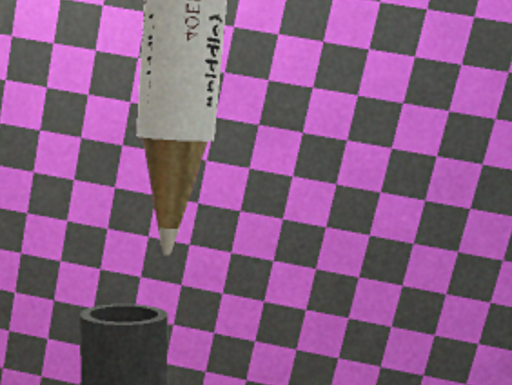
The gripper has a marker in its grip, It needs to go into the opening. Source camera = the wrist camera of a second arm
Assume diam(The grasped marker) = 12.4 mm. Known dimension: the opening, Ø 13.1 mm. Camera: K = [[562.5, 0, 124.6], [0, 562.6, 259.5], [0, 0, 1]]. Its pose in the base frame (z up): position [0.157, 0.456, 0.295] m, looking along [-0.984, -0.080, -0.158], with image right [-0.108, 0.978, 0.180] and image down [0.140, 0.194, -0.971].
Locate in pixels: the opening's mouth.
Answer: [123, 313]

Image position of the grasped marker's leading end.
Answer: [166, 254]

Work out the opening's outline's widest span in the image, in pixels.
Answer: 68 px

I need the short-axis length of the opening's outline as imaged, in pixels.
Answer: 16 px

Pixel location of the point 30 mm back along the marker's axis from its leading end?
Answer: [180, 68]

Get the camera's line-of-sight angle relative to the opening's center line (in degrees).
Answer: 76 degrees

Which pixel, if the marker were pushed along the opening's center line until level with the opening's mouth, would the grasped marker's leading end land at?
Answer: [165, 327]

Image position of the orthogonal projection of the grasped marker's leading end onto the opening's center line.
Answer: [123, 247]

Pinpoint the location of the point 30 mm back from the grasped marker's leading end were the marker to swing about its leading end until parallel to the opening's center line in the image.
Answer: [168, 71]

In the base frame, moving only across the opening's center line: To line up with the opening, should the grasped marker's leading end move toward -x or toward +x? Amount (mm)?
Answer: -x, 10 mm

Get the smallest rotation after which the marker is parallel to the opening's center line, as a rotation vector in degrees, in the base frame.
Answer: [4, -7, -1]

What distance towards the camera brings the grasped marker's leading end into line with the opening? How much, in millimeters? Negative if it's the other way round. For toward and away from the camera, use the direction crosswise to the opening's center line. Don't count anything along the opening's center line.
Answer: -10

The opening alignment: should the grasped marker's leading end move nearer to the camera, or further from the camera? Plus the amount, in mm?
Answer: Further, 10 mm

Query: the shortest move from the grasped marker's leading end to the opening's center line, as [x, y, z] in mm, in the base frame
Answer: [-9.6, -8.2, -1.5]

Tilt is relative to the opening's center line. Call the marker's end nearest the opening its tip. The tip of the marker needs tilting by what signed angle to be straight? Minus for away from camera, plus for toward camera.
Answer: +7°

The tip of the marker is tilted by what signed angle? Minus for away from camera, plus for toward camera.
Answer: -7°

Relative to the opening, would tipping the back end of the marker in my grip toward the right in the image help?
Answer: No

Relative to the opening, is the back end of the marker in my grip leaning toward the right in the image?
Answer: Yes
